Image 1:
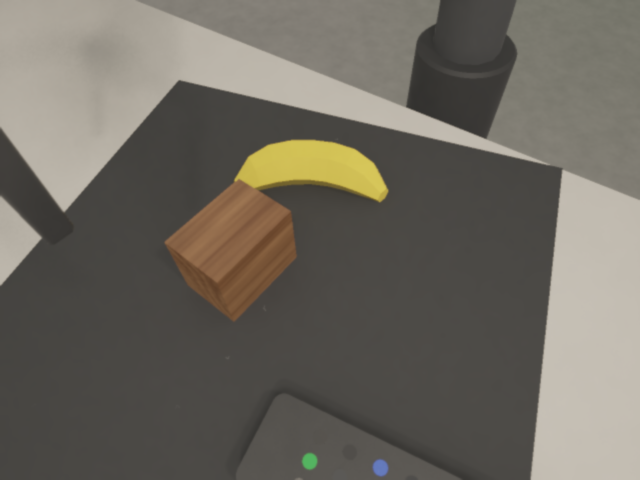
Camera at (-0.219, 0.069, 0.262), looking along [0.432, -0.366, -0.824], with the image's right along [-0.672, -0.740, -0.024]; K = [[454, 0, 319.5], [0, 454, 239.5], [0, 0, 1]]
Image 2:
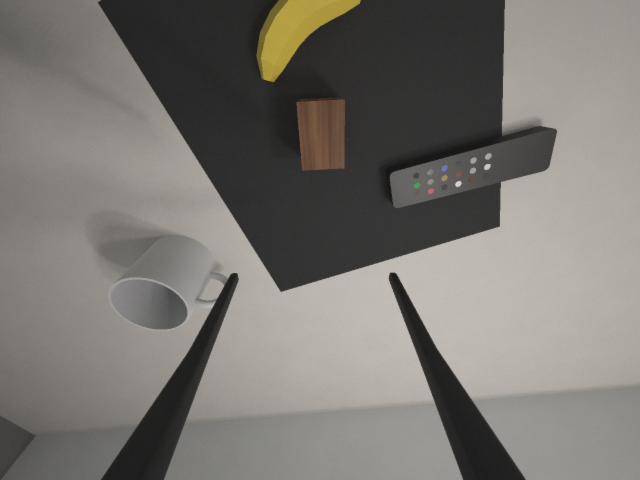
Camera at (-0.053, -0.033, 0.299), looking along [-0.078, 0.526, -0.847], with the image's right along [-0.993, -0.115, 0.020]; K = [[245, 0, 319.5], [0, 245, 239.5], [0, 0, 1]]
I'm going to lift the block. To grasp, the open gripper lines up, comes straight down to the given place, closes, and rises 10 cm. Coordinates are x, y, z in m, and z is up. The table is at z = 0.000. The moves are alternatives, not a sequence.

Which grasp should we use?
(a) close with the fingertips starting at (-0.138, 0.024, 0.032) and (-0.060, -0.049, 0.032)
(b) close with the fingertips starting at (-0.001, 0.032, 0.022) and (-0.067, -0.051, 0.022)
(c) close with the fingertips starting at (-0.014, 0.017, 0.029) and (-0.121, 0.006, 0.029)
(c)

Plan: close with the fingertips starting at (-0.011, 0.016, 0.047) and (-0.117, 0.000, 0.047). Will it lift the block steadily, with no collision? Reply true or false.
true

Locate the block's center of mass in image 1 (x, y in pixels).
(236, 250)

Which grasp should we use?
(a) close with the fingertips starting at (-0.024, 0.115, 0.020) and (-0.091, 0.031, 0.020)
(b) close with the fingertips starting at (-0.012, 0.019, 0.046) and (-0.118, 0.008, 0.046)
(b)

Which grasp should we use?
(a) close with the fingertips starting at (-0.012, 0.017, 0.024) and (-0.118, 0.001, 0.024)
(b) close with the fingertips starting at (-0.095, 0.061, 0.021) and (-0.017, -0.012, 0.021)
(a)

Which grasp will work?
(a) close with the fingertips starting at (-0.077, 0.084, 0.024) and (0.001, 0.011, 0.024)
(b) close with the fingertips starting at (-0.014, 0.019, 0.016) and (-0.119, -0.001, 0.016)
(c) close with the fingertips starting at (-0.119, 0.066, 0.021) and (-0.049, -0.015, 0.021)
(b)
